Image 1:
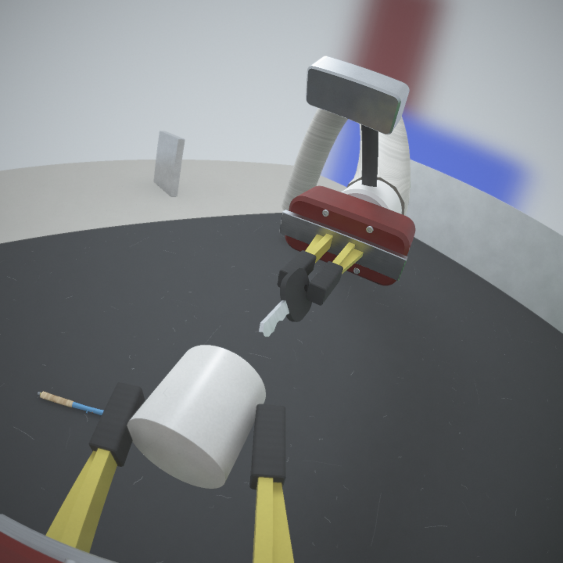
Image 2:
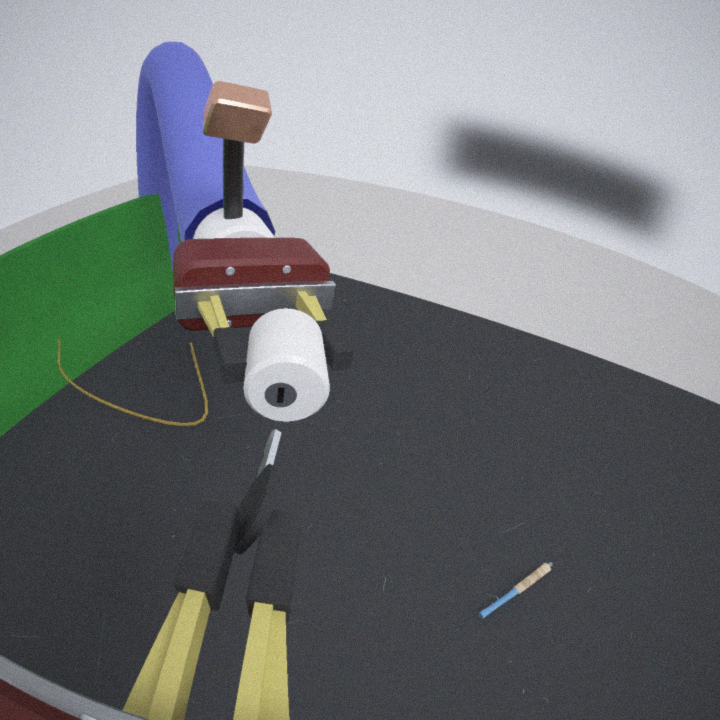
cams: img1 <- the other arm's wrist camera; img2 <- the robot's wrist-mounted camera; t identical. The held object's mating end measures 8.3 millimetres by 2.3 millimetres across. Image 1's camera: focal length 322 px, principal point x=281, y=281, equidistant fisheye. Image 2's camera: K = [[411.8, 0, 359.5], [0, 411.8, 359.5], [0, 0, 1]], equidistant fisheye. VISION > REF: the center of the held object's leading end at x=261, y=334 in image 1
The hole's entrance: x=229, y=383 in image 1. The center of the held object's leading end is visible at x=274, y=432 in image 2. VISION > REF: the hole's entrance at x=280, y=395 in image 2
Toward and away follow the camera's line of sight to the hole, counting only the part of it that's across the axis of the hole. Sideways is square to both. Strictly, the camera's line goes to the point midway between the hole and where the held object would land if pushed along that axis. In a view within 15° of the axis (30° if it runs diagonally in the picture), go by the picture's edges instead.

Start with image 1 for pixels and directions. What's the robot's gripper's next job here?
Tilt the held object's tail end 9° left and 9° away from the camera, pivoting on its tip. Roll it 23° counterclockwise, as seen from its tail end. Shift the held object 1 mm left and 7 mm away from the camera. Then push it straight in.

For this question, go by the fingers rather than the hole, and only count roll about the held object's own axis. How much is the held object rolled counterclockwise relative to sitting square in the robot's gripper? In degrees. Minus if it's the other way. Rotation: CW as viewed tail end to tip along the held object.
-27
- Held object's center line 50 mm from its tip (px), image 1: x=306, y=283
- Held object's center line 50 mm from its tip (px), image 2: x=245, y=542
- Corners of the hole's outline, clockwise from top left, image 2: x=278, y=387, x=284, y=387, x=283, y=403, x=276, y=402
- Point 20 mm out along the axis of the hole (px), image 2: x=281, y=428
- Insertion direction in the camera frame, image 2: [-0.16, -0.59, 0.79]
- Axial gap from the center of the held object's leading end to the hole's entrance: 29 mm
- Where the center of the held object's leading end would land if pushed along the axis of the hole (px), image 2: x=274, y=383
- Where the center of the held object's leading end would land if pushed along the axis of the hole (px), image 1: x=236, y=374

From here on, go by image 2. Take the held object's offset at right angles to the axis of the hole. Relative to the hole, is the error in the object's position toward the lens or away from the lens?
Toward the lens

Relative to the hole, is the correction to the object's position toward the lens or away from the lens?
Away from the lens
